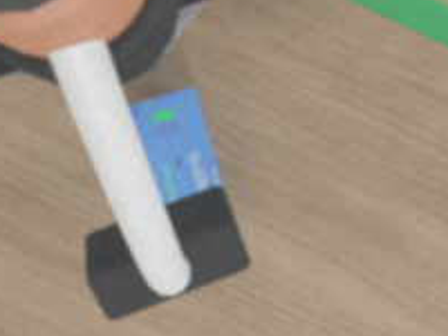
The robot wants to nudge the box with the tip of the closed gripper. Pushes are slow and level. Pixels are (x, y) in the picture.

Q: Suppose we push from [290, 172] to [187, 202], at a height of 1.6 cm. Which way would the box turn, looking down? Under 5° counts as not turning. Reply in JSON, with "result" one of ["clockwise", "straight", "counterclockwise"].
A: {"result": "clockwise"}
